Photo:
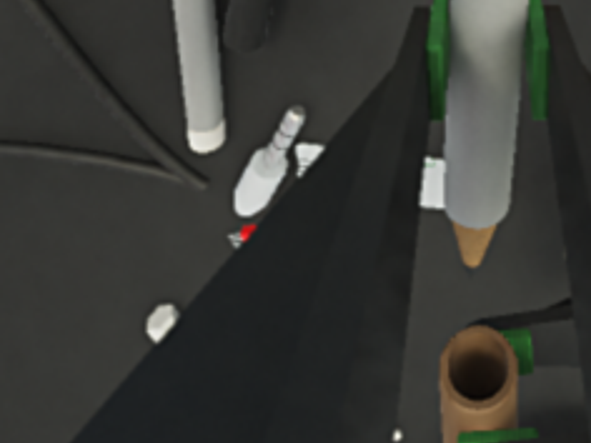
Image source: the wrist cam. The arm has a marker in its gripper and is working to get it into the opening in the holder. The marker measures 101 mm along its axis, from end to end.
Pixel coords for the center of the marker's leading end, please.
[470, 275]
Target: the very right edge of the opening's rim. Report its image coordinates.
[508, 363]
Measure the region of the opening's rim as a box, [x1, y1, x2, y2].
[447, 333, 508, 401]
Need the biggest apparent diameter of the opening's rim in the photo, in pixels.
68 px
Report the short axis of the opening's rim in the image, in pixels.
61 px
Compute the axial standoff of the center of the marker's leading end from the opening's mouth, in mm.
22.3 mm
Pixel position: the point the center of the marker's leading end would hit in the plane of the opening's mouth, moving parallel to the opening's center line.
[473, 358]
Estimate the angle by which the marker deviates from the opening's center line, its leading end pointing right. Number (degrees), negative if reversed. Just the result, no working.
-4
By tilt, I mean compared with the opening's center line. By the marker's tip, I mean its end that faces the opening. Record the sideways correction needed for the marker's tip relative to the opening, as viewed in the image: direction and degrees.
Right, 4°
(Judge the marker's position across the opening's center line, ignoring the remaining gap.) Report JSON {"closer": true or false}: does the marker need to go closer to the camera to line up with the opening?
{"closer": true}
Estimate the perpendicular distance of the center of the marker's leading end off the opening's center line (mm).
1.6 mm
